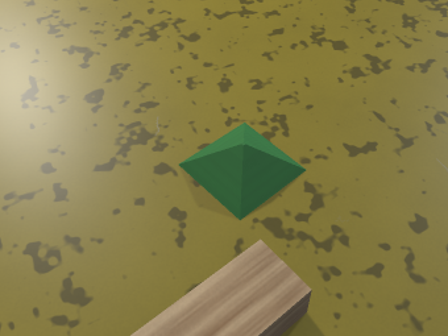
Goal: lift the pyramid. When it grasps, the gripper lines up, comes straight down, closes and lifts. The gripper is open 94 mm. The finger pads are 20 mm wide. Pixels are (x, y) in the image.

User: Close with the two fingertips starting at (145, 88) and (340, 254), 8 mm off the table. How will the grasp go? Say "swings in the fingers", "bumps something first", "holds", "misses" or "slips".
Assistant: slips
